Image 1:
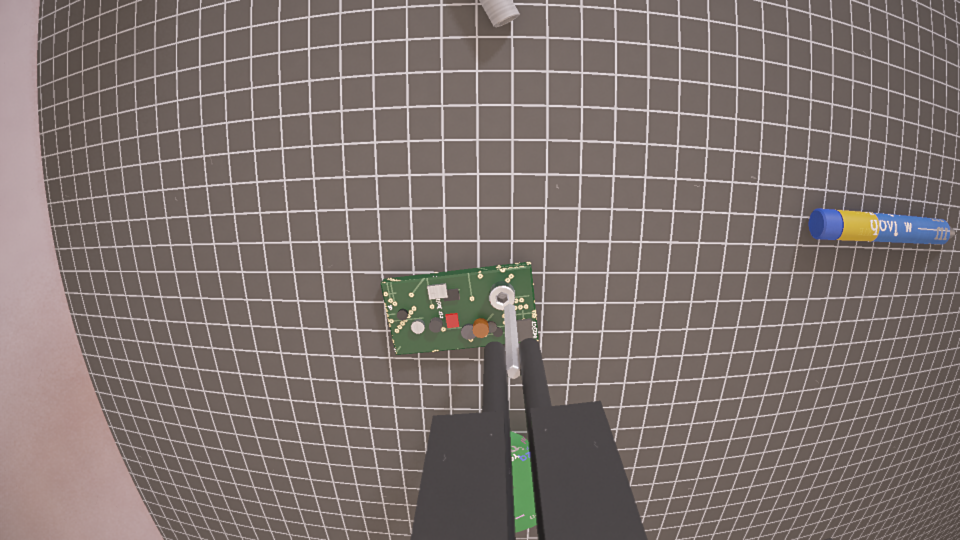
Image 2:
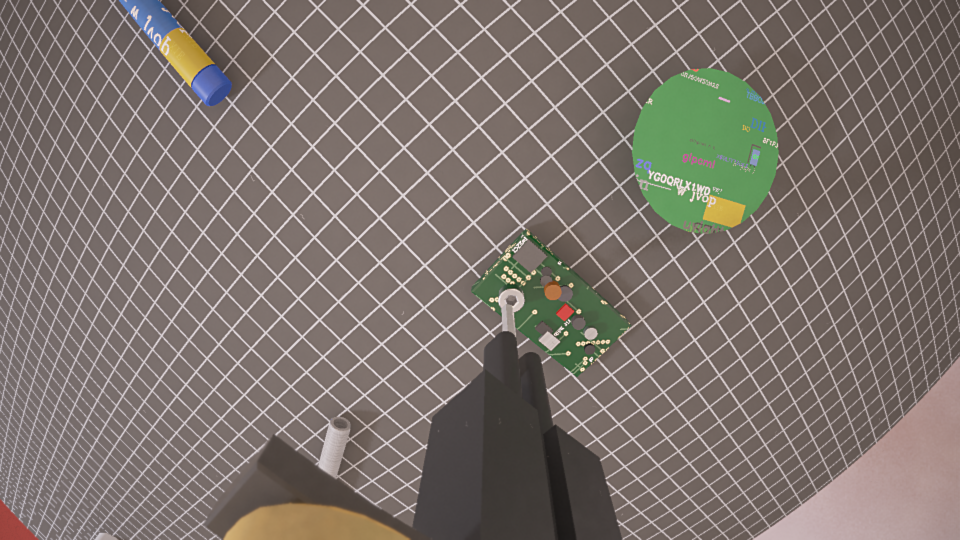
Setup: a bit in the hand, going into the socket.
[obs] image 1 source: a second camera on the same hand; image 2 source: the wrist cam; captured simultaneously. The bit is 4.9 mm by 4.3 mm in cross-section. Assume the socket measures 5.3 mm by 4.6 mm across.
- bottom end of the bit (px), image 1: (509, 308)
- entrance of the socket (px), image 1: (502, 298)
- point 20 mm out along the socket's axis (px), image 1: (503, 317)
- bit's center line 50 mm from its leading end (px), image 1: (513, 370)
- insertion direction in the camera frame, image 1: [0.03, -0.31, 0.95]
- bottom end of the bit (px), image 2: (507, 309)
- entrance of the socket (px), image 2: (511, 301)
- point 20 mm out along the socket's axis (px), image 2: (513, 320)
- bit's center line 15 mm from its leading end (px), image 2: (508, 325)
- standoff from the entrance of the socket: 0.0124 m
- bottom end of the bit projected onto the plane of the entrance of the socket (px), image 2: (506, 297)
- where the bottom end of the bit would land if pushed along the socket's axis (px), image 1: (508, 297)
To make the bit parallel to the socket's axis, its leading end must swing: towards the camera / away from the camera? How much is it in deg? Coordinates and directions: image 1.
0°
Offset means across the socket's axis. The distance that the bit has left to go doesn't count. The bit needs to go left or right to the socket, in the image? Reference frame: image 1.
Left
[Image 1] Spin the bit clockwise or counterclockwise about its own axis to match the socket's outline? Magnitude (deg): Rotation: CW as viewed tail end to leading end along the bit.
counterclockwise, 1°
